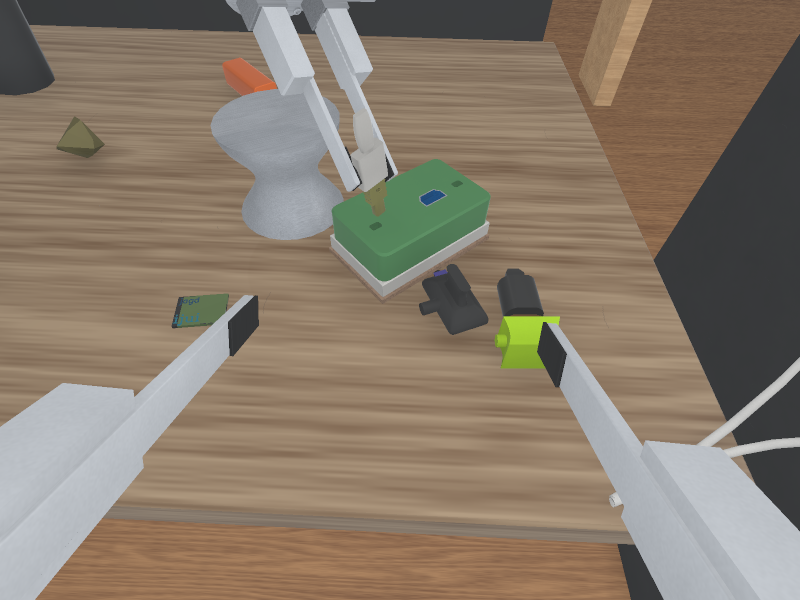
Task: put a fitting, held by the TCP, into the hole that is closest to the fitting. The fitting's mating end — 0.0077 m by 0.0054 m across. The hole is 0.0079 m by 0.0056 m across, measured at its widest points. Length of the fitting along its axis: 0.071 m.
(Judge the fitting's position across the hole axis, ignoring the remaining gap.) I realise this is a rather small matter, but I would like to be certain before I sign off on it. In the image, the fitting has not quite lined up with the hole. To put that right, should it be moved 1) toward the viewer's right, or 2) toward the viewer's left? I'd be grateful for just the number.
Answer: 2
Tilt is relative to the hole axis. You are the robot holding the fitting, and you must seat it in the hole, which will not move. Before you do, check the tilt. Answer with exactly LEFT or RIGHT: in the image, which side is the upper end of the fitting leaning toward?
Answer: LEFT
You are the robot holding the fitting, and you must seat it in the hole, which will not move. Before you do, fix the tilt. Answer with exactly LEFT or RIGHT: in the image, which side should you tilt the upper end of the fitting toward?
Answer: RIGHT
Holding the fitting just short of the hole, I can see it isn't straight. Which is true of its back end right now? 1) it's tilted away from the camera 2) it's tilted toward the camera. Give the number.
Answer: 2
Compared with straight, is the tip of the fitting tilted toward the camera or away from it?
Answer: The tip is tilted 8° away from the camera.
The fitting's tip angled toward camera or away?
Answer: away
